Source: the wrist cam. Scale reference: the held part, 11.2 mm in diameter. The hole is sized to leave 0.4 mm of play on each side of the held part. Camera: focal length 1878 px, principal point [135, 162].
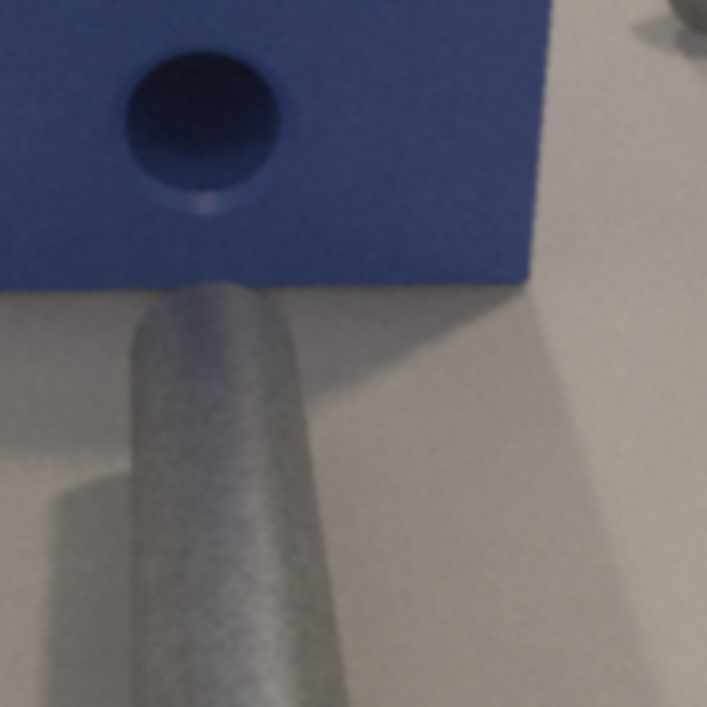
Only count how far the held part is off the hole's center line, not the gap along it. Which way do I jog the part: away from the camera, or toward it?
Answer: toward
